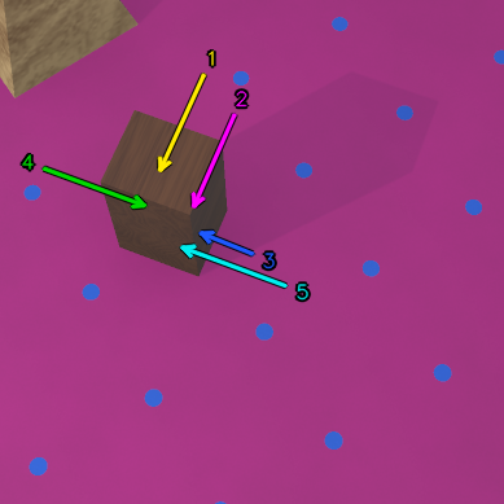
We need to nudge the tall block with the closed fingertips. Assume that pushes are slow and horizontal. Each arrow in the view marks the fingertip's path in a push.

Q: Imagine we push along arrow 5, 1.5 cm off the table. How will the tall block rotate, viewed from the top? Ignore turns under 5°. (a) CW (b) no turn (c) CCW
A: a

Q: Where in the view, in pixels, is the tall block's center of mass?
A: (168, 197)

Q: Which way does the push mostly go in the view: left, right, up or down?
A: left
